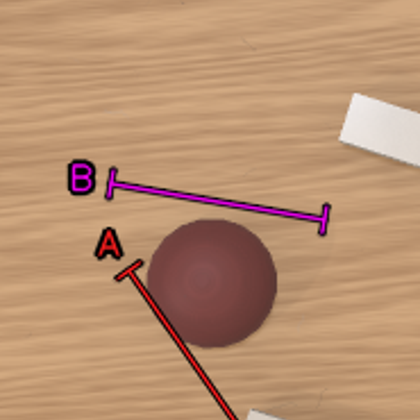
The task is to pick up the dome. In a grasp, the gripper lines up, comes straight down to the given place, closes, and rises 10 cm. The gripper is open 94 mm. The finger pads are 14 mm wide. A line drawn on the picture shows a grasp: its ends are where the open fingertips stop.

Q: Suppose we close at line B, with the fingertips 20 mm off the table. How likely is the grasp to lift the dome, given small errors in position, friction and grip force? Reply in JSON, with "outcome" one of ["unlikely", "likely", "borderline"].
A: {"outcome": "unlikely"}
